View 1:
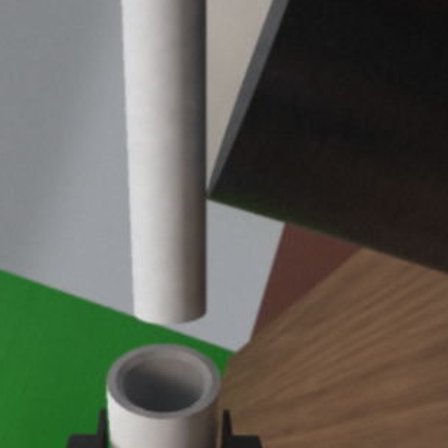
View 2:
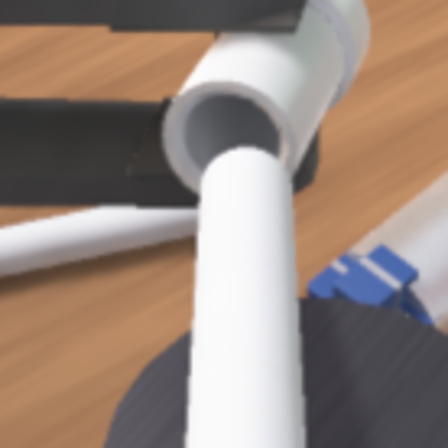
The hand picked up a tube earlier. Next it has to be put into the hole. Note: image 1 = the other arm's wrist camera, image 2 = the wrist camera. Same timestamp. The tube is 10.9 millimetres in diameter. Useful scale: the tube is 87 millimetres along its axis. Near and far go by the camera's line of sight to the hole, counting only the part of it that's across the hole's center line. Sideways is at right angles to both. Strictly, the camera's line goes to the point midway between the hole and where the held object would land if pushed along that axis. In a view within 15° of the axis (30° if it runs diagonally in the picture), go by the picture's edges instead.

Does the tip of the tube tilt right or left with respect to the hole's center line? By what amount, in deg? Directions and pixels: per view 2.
left, 13°
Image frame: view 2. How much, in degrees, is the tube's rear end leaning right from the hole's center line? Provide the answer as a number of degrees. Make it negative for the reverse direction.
13
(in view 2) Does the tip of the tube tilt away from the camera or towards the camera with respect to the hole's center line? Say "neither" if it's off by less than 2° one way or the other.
away
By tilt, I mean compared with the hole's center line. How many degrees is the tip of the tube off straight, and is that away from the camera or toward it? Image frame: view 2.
9°, away from the camera
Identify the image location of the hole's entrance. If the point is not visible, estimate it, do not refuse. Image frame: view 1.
(163, 378)
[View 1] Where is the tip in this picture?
(170, 311)
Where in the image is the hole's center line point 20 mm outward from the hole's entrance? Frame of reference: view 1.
(163, 267)
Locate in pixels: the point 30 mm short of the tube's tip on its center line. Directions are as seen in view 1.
(166, 101)
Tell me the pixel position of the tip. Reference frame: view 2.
(246, 190)
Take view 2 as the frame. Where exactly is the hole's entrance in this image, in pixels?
(229, 144)
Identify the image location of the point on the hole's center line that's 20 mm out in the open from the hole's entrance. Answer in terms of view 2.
(181, 224)
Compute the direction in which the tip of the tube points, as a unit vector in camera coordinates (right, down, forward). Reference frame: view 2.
[0.01, -0.55, 0.84]
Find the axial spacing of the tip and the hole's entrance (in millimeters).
9 mm
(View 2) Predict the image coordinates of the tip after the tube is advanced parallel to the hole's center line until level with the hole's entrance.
(266, 154)
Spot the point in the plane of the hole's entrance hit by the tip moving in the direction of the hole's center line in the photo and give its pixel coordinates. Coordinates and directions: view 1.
(170, 359)
